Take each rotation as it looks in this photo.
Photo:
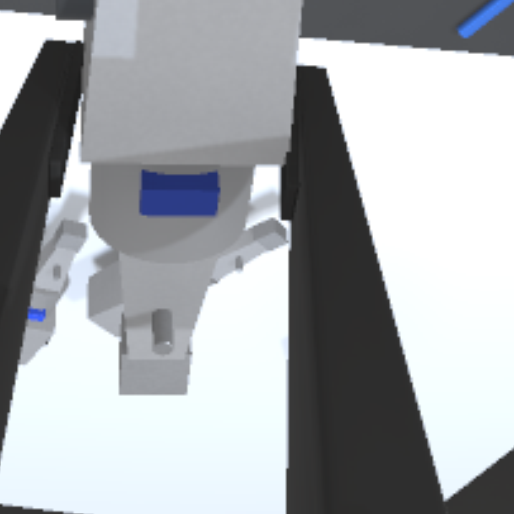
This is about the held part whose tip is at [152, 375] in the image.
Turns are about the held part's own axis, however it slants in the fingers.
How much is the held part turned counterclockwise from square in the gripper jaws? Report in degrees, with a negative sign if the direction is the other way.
7
